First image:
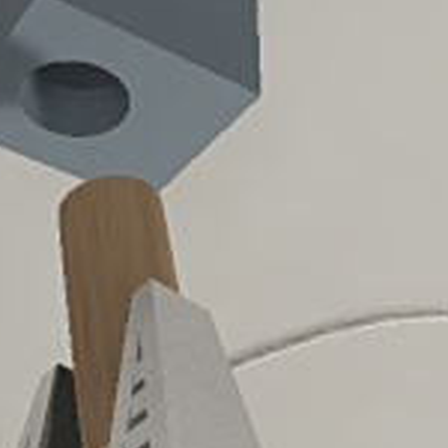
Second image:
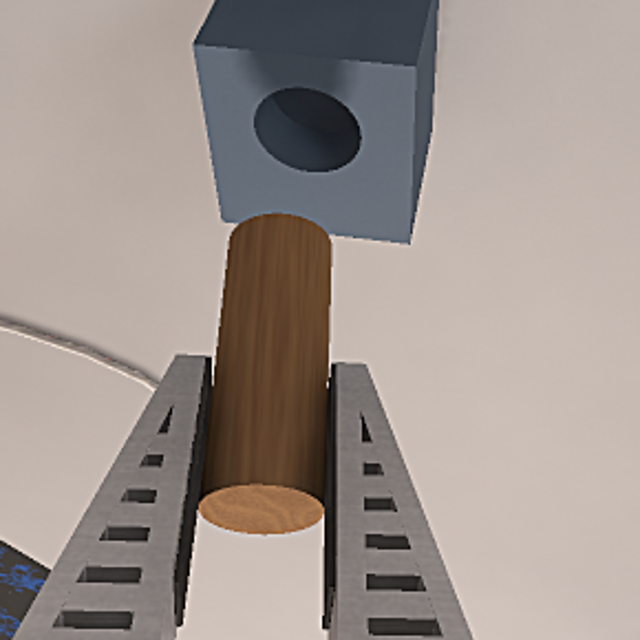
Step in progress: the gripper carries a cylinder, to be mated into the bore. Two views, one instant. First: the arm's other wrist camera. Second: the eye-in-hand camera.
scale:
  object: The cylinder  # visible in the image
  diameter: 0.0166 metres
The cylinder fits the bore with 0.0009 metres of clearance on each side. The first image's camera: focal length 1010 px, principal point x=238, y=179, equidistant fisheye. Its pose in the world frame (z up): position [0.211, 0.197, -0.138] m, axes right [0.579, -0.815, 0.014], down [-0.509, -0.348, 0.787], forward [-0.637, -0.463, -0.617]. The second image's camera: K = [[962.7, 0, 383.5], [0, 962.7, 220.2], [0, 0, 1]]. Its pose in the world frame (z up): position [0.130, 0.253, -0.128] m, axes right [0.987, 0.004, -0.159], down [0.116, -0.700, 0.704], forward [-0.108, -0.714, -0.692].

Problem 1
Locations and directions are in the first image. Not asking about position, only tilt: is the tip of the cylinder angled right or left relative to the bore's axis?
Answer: left
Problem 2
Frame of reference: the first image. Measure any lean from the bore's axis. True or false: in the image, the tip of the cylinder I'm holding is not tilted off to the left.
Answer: False
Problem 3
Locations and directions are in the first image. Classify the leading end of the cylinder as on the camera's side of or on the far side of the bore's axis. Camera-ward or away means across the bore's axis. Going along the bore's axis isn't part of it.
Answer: far side
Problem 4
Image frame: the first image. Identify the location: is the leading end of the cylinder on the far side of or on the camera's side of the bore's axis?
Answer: far side
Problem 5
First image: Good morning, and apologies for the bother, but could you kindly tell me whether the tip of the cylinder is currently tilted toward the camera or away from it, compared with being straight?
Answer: Away
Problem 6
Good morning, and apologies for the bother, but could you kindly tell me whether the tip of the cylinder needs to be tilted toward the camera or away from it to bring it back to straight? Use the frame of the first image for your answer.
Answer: Toward
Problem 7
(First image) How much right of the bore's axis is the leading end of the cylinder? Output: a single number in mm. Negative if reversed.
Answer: +8
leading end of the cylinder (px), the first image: x=110, y=212
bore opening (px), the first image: x=74, y=100
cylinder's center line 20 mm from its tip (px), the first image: x=125, y=316
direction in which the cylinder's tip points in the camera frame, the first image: [-0.19, -0.72, 0.67]
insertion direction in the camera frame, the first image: [-0.01, -0.79, 0.62]
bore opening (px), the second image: x=307, y=131
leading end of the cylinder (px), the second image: x=280, y=246
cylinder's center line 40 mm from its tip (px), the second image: x=263, y=481
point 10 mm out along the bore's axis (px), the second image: x=294, y=171
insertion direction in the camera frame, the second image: [0.16, -0.70, 0.69]
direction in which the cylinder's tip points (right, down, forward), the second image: [-0.01, -0.78, 0.63]
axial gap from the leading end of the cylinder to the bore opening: 18 mm
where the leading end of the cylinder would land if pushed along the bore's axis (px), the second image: x=305, y=169
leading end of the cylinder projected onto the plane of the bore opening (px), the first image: x=117, y=123
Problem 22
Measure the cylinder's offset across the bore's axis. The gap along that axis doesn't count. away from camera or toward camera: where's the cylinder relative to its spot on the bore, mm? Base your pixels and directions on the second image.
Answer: away from camera, 9 mm
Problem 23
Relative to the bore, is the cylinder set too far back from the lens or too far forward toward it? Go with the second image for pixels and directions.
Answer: Too far back from the lens, 9 mm.
